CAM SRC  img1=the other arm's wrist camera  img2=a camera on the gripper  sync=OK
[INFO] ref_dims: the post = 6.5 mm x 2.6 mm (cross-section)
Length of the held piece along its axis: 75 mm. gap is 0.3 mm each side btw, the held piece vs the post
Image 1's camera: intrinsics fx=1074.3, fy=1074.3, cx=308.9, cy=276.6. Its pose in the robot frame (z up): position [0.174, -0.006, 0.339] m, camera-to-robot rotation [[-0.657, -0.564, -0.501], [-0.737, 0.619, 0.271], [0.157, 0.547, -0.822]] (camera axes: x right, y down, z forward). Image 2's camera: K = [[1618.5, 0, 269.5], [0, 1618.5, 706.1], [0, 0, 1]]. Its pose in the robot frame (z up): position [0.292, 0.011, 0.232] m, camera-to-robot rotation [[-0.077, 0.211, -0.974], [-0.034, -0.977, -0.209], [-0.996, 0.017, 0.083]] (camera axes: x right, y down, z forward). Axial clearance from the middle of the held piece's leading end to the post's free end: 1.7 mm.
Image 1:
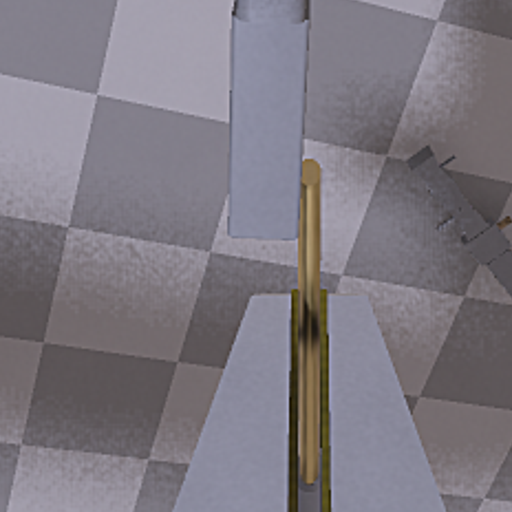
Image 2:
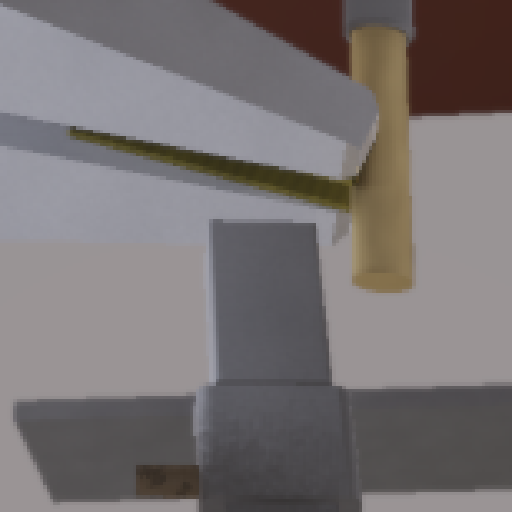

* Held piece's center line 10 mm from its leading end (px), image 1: [267, 122]
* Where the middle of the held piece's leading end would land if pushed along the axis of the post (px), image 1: [265, 231]
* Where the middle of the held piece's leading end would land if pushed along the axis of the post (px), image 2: [260, 235]

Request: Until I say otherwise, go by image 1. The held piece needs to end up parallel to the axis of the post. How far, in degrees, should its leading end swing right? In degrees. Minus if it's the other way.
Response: +3

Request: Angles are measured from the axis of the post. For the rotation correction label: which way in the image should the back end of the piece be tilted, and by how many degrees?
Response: Left, 3°

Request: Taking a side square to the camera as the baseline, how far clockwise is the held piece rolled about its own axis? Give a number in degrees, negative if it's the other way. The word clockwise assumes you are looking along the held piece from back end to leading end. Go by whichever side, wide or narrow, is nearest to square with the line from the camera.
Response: +1

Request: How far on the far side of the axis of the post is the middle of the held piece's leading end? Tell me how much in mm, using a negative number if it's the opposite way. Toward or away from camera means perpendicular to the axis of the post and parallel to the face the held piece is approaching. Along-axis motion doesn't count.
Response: -13
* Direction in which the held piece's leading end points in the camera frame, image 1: [-0.05, 0.88, 0.47]
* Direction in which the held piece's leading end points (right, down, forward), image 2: [-0.06, -0.84, 0.54]
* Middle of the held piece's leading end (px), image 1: [264, 217]

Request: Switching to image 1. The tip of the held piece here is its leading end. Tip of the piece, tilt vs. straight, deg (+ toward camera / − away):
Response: 5°

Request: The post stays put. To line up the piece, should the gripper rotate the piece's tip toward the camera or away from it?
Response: Rotate the tip 5° away from the camera.
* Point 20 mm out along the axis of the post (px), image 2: [385, 419]
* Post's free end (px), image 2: [383, 282]
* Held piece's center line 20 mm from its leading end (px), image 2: [271, 395]
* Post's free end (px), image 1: [309, 171]
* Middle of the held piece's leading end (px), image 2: [259, 246]
